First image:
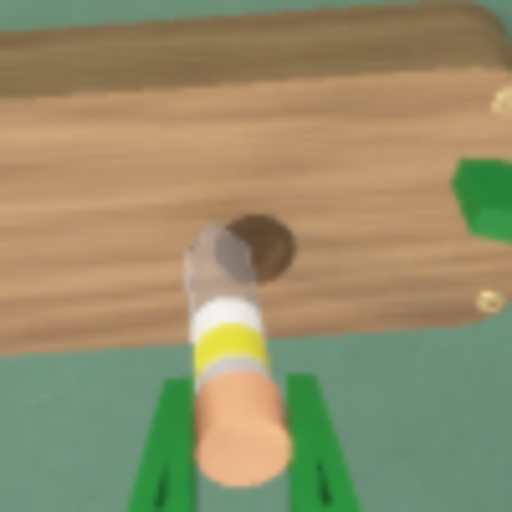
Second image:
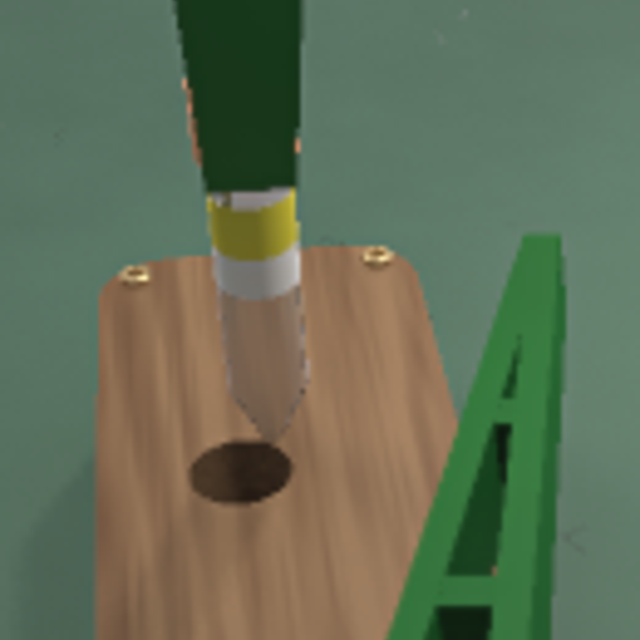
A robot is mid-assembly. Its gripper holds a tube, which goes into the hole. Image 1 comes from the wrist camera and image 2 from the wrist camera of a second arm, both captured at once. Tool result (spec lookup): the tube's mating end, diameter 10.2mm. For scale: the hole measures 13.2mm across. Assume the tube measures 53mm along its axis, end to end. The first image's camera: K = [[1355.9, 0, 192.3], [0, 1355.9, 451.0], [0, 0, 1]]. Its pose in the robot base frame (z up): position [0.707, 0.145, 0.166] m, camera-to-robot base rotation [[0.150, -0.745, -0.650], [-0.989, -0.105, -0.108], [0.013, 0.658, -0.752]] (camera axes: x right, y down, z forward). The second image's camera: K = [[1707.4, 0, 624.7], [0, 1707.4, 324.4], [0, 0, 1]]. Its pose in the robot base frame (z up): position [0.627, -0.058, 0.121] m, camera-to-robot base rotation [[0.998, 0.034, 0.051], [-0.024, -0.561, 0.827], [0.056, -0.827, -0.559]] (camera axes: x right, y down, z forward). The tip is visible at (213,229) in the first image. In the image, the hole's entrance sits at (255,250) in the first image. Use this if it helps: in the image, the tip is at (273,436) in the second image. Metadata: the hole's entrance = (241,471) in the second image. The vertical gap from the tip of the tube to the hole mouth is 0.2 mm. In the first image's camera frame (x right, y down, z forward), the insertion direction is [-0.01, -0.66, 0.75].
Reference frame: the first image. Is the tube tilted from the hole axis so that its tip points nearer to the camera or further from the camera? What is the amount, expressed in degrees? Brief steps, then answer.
Tip at (213,229)
50 mm back along its center line: (241,435)
If it were straight, that would be at (223,432)
The difference has a component of 4.4 px further from the camera
At about 5.75 px/mm, that's 4.4 / 5.75 = 0.8 mm
Its tail end leans asin(0.8 / 50) = 1° that way, so its tip points nearer to the camera
Answer: 1° nearer
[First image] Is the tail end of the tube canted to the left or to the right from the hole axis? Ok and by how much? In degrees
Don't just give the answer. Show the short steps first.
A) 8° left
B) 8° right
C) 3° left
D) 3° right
Tip at (213,229)
50 mm back along its center line: (241,435)
If it were straight, that would be at (223,432)
The difference has a component of 18.4 px to the right
At about 7.56 px/mm, that's 18.4 / 7.56 = 2.4 mm
Its tail end leans asin(2.4 / 50) = 3° that way, so its tip points to the left
Answer: D
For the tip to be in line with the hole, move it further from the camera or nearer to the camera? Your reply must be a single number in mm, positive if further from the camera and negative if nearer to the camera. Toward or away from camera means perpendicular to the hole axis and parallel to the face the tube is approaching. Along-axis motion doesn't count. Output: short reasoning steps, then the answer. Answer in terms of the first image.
The first image: tip at (213,229), hole at (255,250)
The second image: tip at (273,436), hole at (241,471)
Let g be the gap along the axis, d the offset away from the first image's camera, and s the offset to the right in the first image
s ≈ -6.4 mm
In the first image it looks -3.9 mm out along the axis: 0.54 g + 0.84 d + 0.02 s = -3.9
In the second image it looks 4.2 mm out along the axis: 0.78 g - 0.01 d - 0.63 s = 4.2
Solving: g = 0.2 mm, d = -4.6 mm
Answer: 4.6
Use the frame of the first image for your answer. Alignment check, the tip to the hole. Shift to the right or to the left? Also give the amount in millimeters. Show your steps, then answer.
Tip at (213,229), hole at (255,250)
Gap along the axis ≈ 0.2 mm
Pushed straight in, it lands at (213,228)
Its miss has a component of 40.0 px to the left
Scale that way ≈ 6.22 px/mm
Offset = 40.0 / 6.22 = 6.4 mm
Answer: 6.4 mm right
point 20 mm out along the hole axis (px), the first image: (261,322)
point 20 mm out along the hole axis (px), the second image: (229,344)
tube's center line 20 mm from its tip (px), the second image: (261,315)
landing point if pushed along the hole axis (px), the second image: (273,437)
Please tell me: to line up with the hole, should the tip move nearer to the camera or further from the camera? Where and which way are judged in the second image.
nearer
